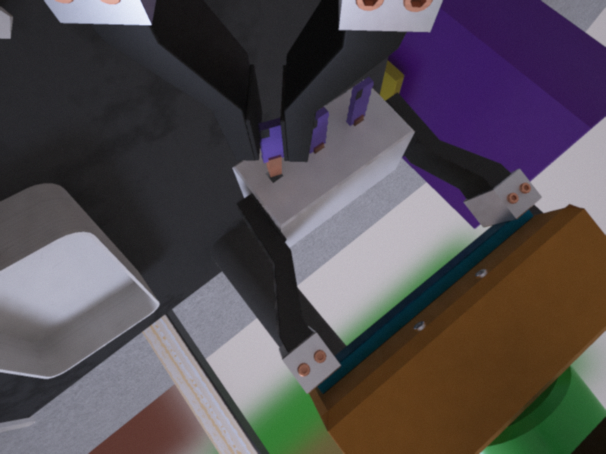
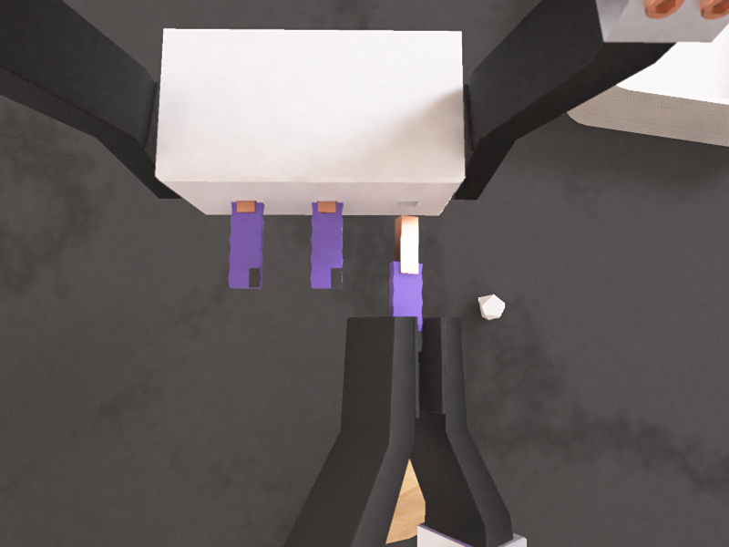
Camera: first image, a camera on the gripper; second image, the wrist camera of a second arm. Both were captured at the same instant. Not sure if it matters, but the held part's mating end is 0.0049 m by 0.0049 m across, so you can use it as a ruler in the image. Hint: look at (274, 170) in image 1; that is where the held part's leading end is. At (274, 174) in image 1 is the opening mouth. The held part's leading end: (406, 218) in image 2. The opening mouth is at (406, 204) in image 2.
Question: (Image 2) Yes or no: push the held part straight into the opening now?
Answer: No. Swing the held part's rear end 3.0° further from the camera, pivoting on its leading end. Turn it 18.4° anticlockwise, as seen from its rear end. Then push it straight in.
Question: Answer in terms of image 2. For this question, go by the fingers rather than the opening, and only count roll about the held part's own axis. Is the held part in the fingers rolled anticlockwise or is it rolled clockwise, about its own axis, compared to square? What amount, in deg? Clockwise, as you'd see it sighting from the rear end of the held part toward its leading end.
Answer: anticlockwise, 20.7°
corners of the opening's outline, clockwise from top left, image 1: (265, 173), (275, 166), (283, 175), (273, 183)
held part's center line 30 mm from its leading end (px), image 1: (272, 134)
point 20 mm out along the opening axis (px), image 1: (270, 152)
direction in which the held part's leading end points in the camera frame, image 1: [-0.05, 0.28, 0.96]
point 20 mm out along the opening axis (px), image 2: (407, 274)
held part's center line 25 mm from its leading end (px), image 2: (405, 307)
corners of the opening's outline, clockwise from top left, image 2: (397, 201), (417, 201), (415, 206), (396, 206)
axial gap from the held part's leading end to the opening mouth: 4.1 mm
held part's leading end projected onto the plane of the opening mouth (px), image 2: (406, 203)
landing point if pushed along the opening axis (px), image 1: (275, 174)
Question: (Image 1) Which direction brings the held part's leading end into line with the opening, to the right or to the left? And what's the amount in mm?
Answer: left, 0.2 mm
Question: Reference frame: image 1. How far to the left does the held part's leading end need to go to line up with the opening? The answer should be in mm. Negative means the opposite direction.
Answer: 0.2
